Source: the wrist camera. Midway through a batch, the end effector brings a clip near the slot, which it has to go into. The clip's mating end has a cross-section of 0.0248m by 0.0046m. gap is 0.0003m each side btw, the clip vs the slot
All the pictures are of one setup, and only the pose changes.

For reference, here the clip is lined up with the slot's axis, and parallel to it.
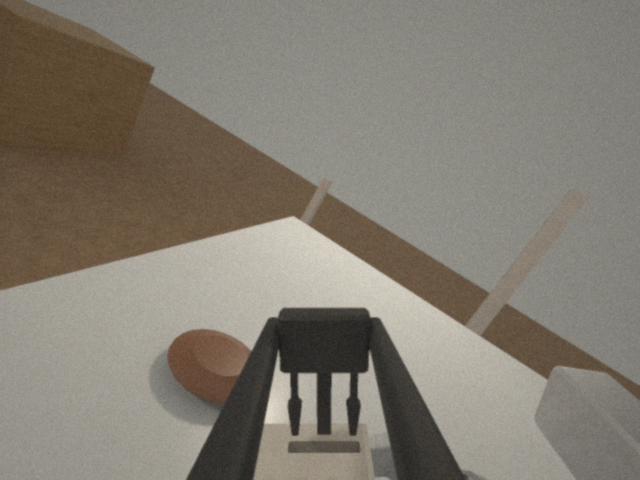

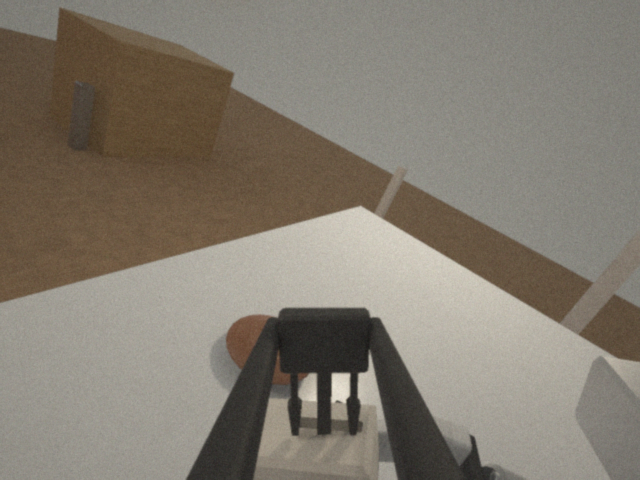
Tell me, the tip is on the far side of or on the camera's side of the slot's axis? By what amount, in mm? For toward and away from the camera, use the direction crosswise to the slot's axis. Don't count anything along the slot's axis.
camera's side, 4.0 mm
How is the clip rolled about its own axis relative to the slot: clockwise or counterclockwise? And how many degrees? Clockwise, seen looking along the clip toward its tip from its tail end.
counterclockwise, 12°
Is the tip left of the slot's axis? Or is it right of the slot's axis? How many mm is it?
left, 1.4 mm
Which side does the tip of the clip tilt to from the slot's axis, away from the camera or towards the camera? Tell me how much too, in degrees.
0°
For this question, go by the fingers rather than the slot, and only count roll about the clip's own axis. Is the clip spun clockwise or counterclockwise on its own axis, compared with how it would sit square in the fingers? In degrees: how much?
counterclockwise, 1°
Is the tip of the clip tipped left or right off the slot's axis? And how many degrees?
left, 5°
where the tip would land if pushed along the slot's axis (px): (324, 433)
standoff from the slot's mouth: 1.2 mm

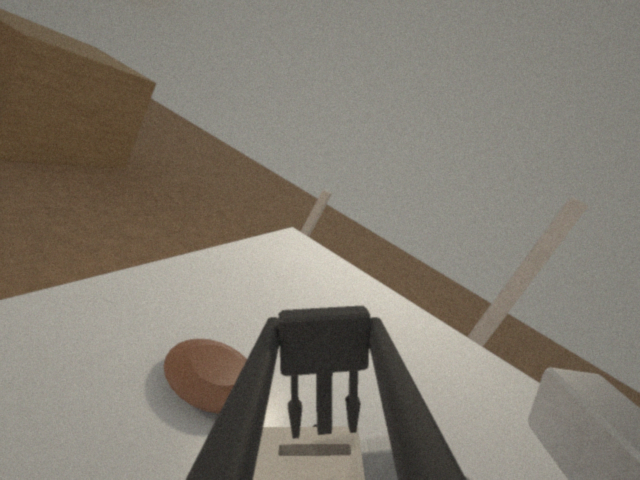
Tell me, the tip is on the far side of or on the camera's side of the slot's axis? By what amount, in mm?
far side, 0.3 mm
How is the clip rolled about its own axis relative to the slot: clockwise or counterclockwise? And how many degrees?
counterclockwise, 7°
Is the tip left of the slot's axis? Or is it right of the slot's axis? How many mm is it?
right, 3.4 mm
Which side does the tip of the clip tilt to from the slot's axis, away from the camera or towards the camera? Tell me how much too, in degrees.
away, 2°
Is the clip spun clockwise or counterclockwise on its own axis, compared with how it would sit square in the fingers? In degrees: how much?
counterclockwise, 7°
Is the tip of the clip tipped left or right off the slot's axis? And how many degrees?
left, 1°
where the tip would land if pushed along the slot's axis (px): (324, 448)
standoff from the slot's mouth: 7.6 mm

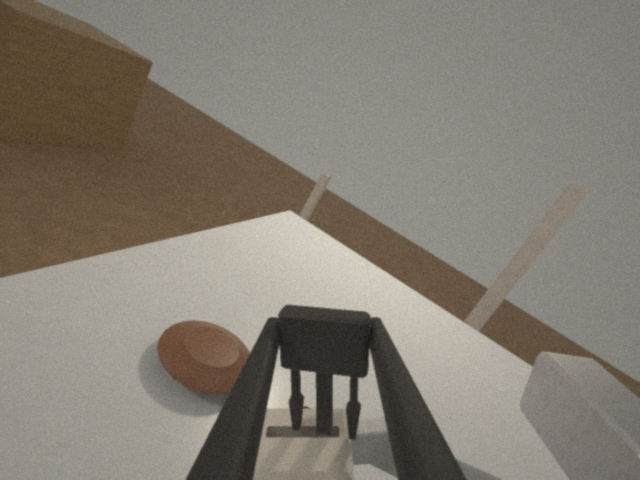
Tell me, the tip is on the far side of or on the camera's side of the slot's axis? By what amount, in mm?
far side, 0.3 mm
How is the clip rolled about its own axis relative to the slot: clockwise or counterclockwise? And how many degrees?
clockwise, 12°
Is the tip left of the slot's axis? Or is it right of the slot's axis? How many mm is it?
right, 7.6 mm
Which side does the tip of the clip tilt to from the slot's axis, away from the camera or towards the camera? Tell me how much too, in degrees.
0°
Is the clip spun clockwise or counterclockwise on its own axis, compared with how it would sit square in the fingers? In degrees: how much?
clockwise, 12°
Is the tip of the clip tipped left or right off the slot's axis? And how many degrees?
0°
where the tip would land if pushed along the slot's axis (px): (324, 430)
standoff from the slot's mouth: 0.2 mm

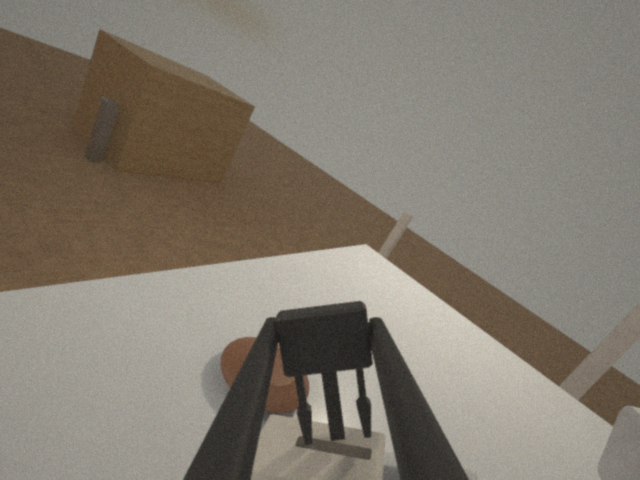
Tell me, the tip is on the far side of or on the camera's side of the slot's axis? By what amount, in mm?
far side, 2.2 mm
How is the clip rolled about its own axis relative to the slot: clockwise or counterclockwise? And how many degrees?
counterclockwise, 13°
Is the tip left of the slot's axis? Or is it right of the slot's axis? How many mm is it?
right, 1.5 mm
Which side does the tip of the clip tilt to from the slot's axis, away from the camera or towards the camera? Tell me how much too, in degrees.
towards, 1°
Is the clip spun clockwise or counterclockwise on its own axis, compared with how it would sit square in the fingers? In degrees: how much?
0°
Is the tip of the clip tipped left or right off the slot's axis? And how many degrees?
right, 9°
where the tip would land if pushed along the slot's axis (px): (337, 443)
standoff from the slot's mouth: 2.5 mm

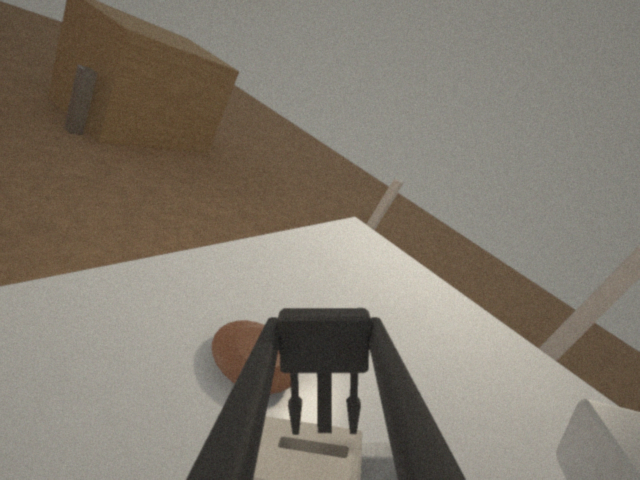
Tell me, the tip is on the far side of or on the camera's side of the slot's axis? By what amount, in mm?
camera's side, 1.3 mm
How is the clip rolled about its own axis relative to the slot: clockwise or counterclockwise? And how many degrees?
counterclockwise, 11°
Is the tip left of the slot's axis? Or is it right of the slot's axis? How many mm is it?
right, 4.1 mm
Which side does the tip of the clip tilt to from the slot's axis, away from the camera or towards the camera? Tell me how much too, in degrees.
away, 1°
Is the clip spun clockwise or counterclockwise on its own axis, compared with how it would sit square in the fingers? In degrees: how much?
0°
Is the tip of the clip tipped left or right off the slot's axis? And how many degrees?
0°
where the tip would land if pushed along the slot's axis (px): (324, 449)
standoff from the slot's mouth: 8.7 mm

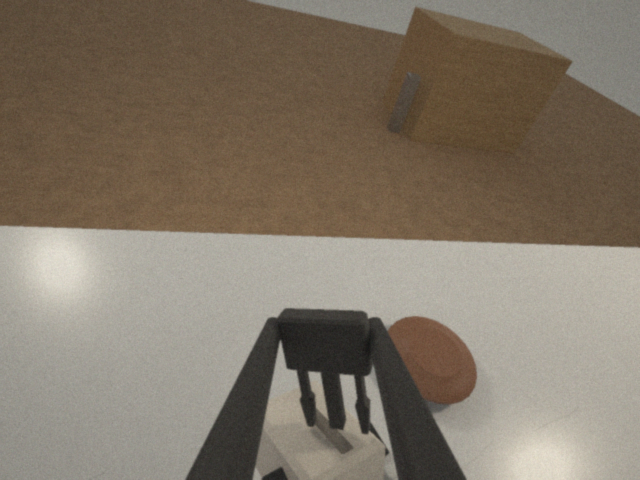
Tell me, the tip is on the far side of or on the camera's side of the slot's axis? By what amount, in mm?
camera's side, 1.9 mm
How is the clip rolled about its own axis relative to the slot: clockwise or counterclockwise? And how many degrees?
counterclockwise, 39°
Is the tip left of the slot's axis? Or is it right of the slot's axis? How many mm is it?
right, 4.2 mm
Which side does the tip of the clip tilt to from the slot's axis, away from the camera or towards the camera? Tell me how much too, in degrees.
away, 4°
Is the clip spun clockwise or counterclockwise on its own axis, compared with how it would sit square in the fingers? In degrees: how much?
clockwise, 16°
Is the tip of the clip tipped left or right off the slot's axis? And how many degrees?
right, 8°
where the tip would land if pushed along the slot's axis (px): (338, 432)
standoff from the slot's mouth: 3.0 mm
